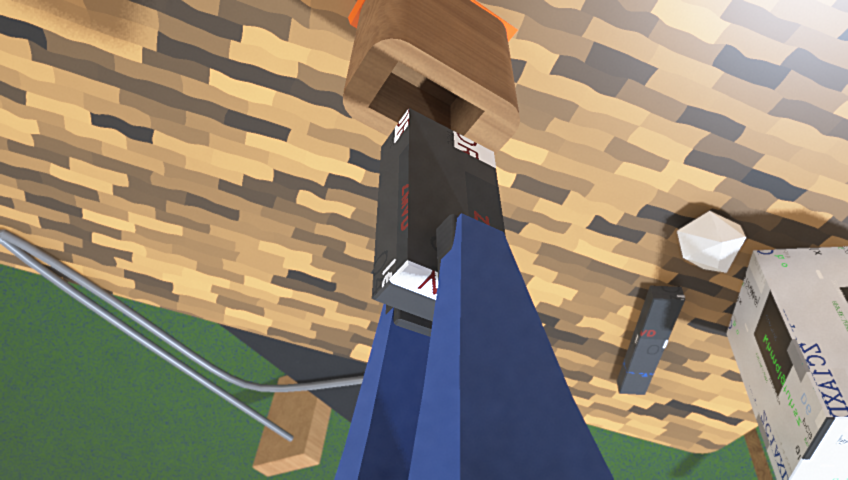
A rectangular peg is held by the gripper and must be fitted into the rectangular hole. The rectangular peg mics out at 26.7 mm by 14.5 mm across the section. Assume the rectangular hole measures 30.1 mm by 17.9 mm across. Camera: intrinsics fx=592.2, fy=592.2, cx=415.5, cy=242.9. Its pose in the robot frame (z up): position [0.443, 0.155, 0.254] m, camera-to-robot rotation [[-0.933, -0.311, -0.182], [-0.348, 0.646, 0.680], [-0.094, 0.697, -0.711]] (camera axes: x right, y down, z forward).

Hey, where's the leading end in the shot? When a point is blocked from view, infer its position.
(437,148)

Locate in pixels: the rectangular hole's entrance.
(426,109)

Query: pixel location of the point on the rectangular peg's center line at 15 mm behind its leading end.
(439,185)

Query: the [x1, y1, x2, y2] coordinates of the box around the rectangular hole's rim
[368, 61, 484, 151]

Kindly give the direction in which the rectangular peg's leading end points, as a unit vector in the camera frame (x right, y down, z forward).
[0.00, -0.74, 0.68]

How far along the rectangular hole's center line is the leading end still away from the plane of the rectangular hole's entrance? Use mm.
22.7 mm

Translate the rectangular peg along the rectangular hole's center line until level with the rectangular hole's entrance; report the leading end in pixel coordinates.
(438,100)

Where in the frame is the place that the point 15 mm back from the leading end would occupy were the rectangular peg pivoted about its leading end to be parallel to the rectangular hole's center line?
(437,184)

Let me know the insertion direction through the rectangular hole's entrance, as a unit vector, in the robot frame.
[0.07, -0.01, -1.00]

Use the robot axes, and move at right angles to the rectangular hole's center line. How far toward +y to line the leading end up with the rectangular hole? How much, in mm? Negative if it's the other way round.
4.0

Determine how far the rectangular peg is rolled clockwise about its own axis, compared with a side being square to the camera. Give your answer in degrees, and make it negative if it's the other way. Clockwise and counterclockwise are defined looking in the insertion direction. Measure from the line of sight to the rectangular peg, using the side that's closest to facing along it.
35

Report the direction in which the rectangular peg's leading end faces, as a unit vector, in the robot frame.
[0.11, -0.02, -0.99]

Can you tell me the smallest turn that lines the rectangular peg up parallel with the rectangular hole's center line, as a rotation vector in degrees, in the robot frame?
[0, 2, 0]

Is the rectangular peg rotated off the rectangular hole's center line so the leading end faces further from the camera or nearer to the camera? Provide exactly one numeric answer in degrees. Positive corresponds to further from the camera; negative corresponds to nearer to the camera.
-1

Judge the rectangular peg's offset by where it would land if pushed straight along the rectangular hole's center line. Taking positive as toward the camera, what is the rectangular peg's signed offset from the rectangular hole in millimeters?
+3.0 mm

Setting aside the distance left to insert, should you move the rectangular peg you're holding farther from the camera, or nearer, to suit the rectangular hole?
Farther
